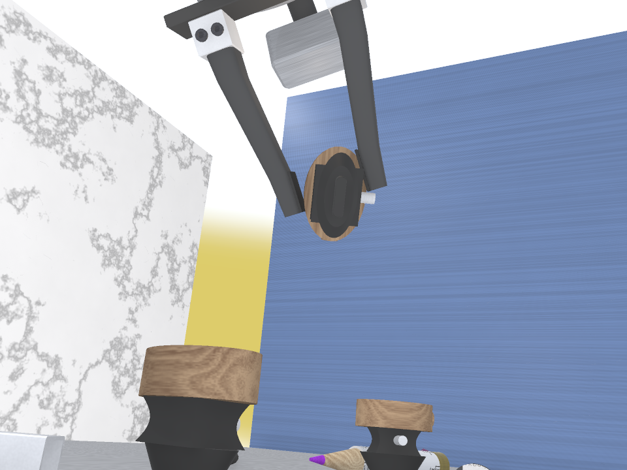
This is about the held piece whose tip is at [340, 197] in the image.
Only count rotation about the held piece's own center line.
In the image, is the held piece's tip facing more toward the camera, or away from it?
Toward
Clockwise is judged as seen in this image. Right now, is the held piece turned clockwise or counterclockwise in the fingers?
Clockwise
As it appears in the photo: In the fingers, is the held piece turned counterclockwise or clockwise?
Clockwise
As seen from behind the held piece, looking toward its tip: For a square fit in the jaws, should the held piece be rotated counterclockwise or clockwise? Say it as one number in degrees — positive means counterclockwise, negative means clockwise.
-23.9
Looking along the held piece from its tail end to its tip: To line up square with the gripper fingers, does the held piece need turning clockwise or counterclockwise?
Clockwise
